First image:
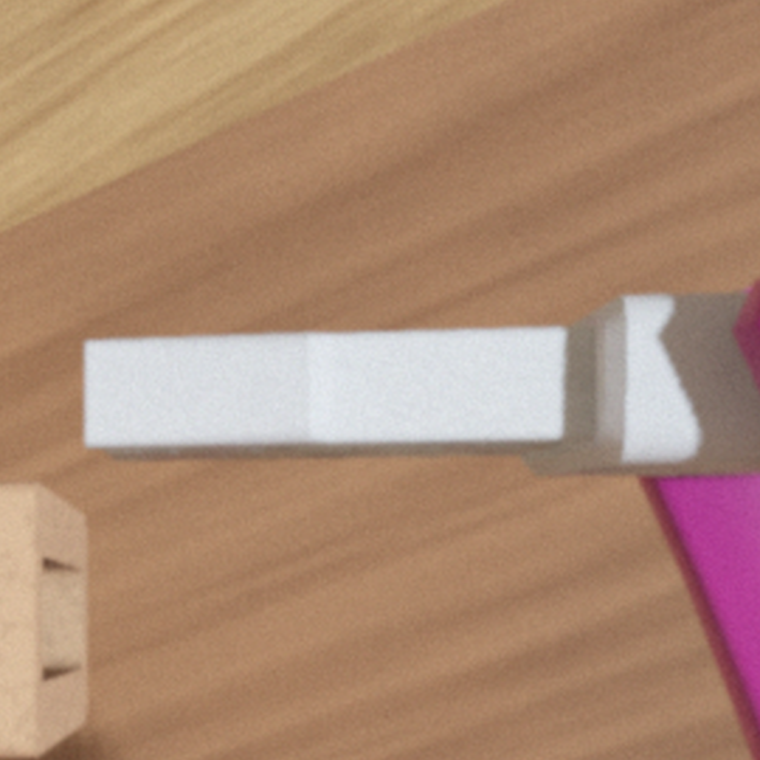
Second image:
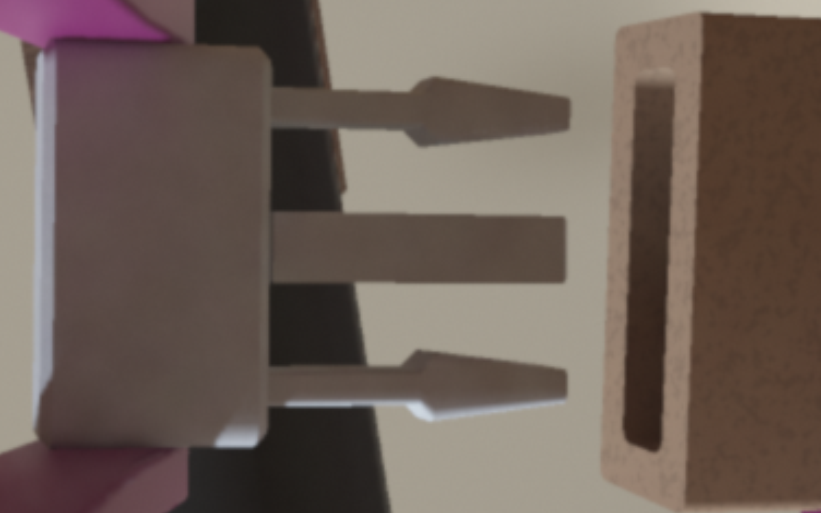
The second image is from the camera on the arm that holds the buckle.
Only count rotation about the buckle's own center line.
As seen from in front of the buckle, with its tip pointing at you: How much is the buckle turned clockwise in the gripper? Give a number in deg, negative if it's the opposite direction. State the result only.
0.0
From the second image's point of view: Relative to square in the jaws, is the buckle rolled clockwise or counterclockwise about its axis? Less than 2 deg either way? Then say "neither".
neither
